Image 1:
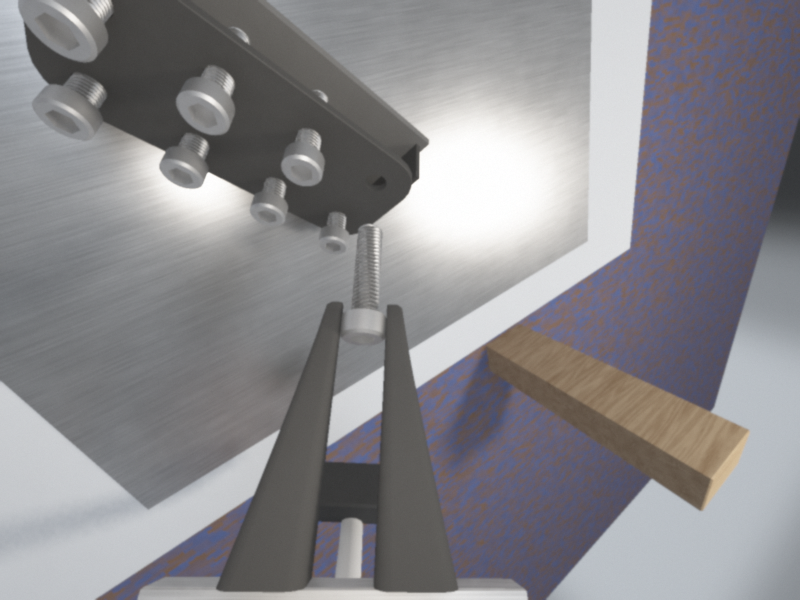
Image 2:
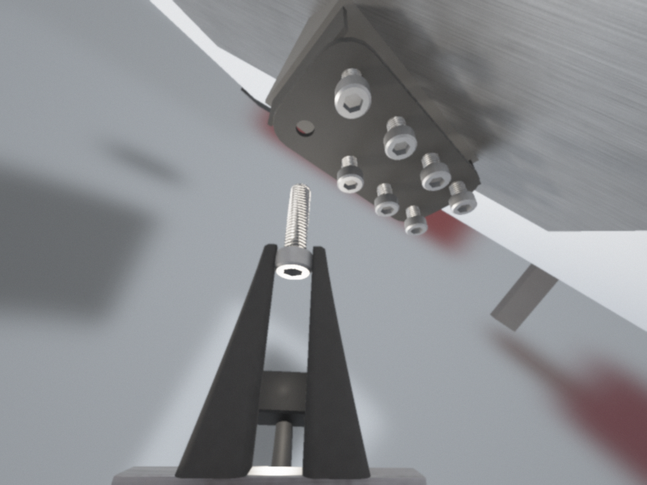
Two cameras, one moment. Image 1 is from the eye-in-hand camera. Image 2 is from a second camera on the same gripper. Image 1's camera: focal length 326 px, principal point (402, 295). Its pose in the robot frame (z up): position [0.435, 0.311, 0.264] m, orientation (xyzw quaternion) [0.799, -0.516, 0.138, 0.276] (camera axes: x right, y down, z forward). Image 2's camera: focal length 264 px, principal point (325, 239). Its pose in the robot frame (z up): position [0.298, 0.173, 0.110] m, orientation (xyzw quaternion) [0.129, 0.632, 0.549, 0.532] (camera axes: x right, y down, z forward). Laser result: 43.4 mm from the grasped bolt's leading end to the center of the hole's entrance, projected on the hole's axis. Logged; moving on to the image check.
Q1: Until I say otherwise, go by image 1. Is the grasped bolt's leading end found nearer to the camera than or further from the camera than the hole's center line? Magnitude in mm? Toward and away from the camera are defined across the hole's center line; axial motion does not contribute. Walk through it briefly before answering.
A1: Image 1: tip at (370, 231), hole at (375, 182)
Image 2: tip at (301, 189), hole at (305, 128)
Let g be the gap along the axis, d the offset away from image 1's camera, and s the offset to the right in image 1
s ≈ -0.7 mm
In image 1 it looks 22.3 mm out along the axis: 0.7 g + 0.71 d = 22.3
In image 2 it looks 34.2 mm out along the axis: 0.58 g - 0.82 d = 34.2
Solving: g = 43.2 mm, d = -11.2 mm
Answer: 11.2 mm nearer
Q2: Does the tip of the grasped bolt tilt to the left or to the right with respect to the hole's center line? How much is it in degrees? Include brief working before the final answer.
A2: Tip at (370, 231)
50 mm back along its center line: (363, 328)
If it were straight, that would be at (362, 328)
The difference has a component of 1.3 px to the right
At about 2.44 px/mm, that's 1.3 / 2.44 = 0.5 mm
Its tail end leans asin(0.5 / 50) = 1° that way, so its tip points to the left
Answer: 1° left
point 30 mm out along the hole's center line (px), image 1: (372, 224)
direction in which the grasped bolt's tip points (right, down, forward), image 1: [0.01, -0.89, 0.45]
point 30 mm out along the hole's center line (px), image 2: (302, 160)
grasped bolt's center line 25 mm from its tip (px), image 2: (297, 223)
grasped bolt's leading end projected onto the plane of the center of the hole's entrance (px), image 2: (304, 143)
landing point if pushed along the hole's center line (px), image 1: (375, 167)
